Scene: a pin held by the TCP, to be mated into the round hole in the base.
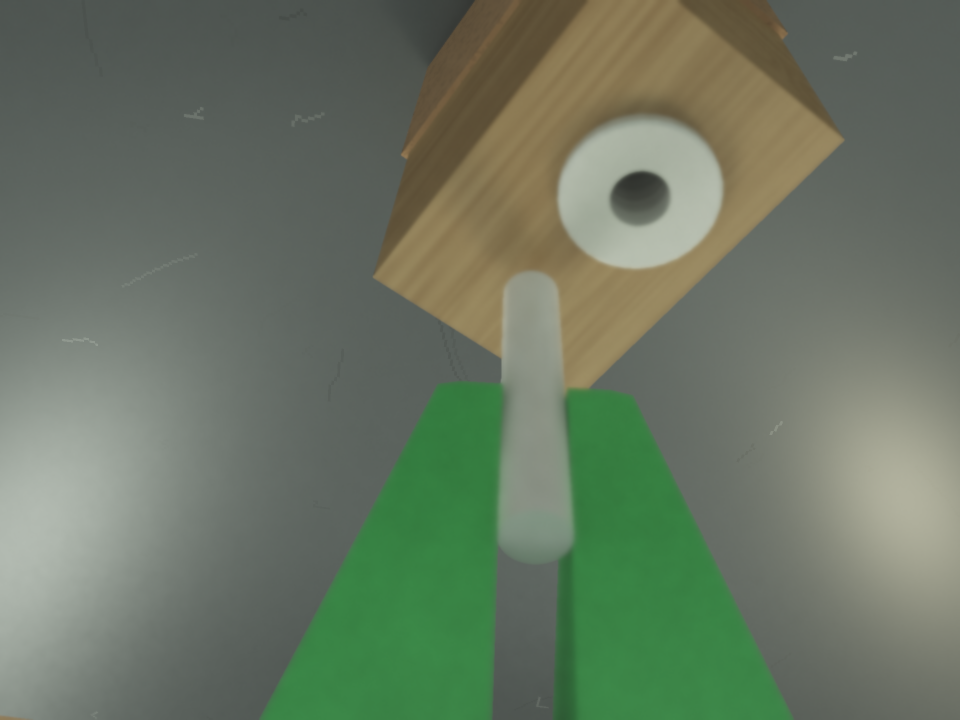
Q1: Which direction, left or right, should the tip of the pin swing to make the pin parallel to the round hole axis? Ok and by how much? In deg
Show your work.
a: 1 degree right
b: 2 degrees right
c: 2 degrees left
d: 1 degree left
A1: Tip at (530, 294)
30 mm back along its center line: (533, 432)
If it were straight, that would be at (526, 434)
The difference has a component of 7.1 px right
At about 8.86 px/mm, that's 7.1 / 8.86 = 0.8 mm
Its tail end leans asin(0.8 / 30) = 2° that way, so its tip points left
Answer: b
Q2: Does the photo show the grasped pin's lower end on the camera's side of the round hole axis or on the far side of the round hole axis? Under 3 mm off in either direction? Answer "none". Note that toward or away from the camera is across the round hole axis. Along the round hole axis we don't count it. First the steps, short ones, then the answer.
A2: Tip at (530, 294), round hole at (640, 199)
Gap along the axis ≈ 2.1 mm
Pushed straight in, it lands at (531, 286)
Its miss has a component of 79.4 px away from the camera
Scale that way ≈ 6.51 px/mm
Offset = 79.4 / 6.51 = 12.2 mm
Answer: far side
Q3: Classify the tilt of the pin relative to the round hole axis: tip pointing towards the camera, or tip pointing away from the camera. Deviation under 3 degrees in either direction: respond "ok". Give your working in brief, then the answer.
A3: If it were straight, the pin would be seen about 32° from end-on
It's seen about 31° from end-on
Its tail end leans 32 - 31 = 1° towards the camera, so its tip points away from the camera
Answer: ok
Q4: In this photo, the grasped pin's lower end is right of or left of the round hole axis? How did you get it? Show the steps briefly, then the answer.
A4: Tip at (530, 294), round hole at (640, 199)
Gap along the axis ≈ 2.1 mm
Pushed straight in, it lands at (531, 286)
Its miss has a component of 113.8 px left
Scale that way ≈ 7.44 px/mm
Offset = 113.8 / 7.44 = 15.3 mm
Answer: left
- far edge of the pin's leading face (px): (533, 317)
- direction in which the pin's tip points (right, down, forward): [0.03, -0.58, 0.82]
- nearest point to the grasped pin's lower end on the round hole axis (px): (641, 206)
